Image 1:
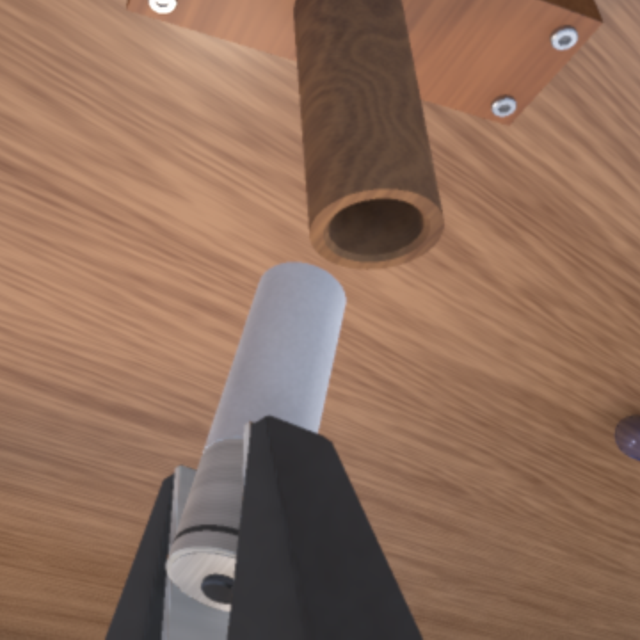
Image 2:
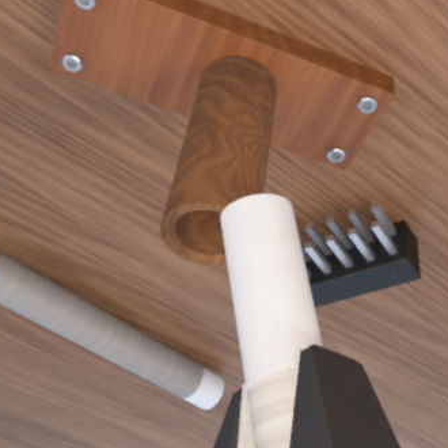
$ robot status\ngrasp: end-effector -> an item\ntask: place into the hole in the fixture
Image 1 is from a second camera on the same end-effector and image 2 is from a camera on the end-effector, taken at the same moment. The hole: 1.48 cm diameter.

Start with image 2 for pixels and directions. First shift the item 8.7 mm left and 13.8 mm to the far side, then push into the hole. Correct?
No. Swing the item's back end 16.4 degrees left and 10.0 degrees to the near side, pivoting on its tip. Then make that move, and guide it straight in.
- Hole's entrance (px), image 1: (376, 231)
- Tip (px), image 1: (302, 293)
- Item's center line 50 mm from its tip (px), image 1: (223, 583)
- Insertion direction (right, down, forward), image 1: [-0.03, -0.79, 0.61]
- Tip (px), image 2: (256, 212)
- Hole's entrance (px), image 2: (208, 236)
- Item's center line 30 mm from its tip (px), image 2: (283, 358)
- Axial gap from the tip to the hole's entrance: 3.4 mm
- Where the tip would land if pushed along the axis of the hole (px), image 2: (258, 199)
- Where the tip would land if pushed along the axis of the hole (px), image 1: (301, 276)
